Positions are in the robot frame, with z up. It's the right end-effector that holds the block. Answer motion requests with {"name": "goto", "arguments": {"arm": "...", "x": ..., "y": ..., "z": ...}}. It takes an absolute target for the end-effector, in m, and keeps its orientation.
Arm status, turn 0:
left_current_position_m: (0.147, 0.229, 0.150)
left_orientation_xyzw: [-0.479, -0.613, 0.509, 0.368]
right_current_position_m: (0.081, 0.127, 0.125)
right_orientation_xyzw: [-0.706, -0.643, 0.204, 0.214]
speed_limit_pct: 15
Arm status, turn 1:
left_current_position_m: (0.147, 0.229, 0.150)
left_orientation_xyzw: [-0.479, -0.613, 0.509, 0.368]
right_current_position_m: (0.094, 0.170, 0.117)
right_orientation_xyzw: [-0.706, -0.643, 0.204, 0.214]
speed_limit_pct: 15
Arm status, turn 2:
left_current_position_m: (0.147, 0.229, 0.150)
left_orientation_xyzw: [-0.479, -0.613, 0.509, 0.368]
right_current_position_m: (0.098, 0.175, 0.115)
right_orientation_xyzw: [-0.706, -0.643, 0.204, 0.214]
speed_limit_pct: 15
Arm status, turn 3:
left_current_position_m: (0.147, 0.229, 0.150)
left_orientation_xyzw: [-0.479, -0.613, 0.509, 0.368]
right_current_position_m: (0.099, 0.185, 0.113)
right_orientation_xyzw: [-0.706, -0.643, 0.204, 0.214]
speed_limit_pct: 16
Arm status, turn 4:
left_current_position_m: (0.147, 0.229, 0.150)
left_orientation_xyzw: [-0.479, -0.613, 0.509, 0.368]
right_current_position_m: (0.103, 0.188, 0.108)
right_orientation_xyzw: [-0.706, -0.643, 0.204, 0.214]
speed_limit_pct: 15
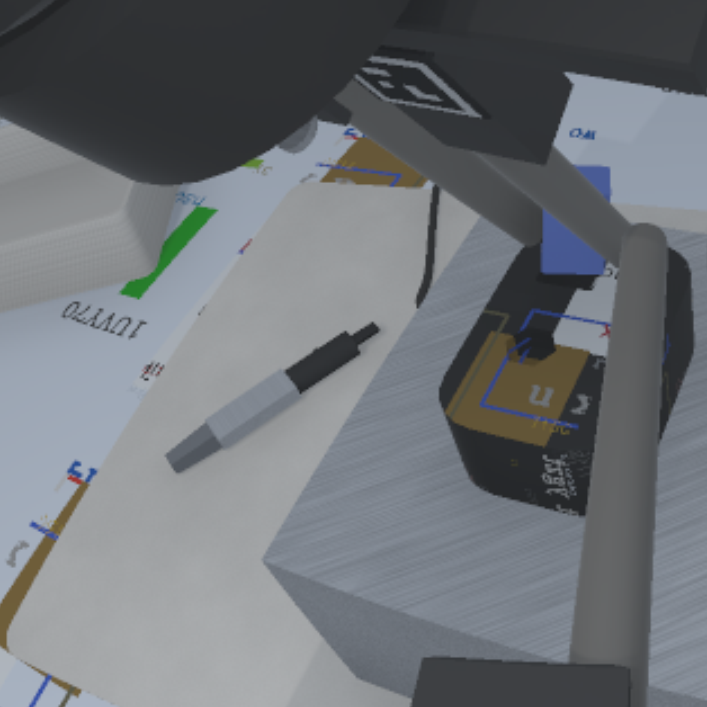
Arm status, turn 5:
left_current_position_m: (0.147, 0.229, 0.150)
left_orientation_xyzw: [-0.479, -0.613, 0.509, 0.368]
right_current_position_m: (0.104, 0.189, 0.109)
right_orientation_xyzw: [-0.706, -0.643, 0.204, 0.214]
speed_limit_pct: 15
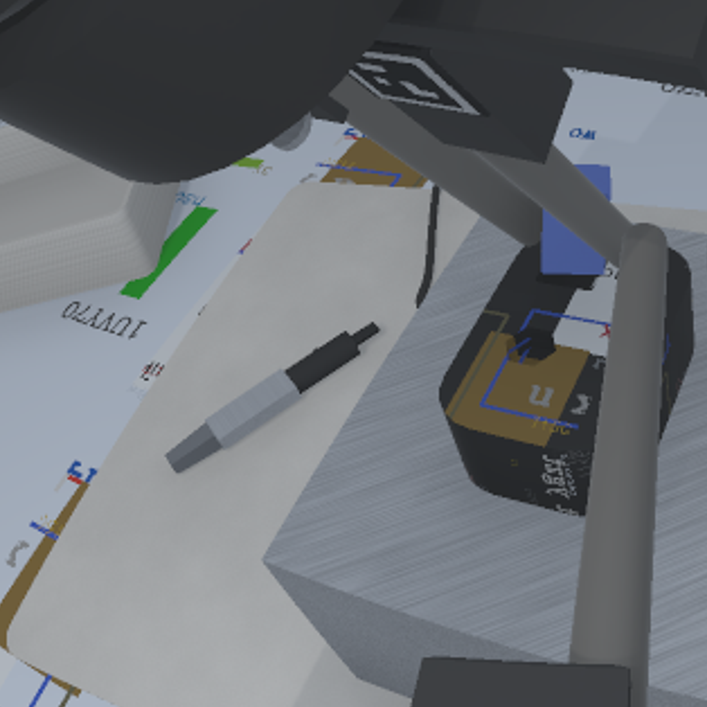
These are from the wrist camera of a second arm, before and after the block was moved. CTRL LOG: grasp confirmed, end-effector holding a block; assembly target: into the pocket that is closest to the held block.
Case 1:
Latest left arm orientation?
[-0.479, -0.613, 0.509, 0.368]
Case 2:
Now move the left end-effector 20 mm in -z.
{"name": "goto", "arguments": {"arm": "left", "x": 0.147, "y": 0.229, "z": 0.130}}
